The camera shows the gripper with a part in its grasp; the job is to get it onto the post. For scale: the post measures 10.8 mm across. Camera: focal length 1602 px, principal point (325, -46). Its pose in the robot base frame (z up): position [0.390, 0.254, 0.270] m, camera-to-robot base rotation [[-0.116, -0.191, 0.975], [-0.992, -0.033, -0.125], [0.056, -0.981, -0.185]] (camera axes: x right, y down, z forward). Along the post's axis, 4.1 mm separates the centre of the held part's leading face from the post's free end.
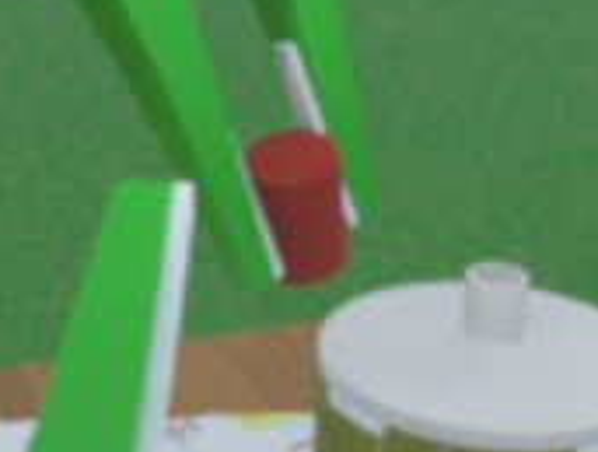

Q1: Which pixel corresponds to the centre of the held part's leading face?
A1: (302, 255)
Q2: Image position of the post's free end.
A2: (497, 274)
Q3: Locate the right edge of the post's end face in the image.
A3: (528, 277)
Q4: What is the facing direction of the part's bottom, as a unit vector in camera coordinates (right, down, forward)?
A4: [0.09, 0.87, 0.49]
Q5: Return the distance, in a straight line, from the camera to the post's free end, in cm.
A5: 28.3 cm
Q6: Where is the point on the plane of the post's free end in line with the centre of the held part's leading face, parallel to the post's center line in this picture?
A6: (301, 278)
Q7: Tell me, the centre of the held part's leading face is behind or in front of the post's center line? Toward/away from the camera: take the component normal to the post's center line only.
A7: in front
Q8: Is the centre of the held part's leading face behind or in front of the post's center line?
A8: in front
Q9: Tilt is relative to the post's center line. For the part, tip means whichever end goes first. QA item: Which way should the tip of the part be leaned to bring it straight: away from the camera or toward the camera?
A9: The tip should be leaned 19.6° toward the camera.
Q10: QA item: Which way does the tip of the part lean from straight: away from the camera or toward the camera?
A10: The tip leans 19.6° away from the camera.
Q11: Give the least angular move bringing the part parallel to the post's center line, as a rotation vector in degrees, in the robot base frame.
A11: [10, 18, 0]
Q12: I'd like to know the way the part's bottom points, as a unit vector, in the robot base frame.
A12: [0.31, -0.17, -0.94]
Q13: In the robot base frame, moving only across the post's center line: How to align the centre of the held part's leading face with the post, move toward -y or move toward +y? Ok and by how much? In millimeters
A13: -y, 34.2 mm
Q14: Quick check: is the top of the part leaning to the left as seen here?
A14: Yes.
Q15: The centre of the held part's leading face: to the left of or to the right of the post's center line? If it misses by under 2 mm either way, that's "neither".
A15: left
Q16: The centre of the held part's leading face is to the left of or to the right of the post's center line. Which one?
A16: left
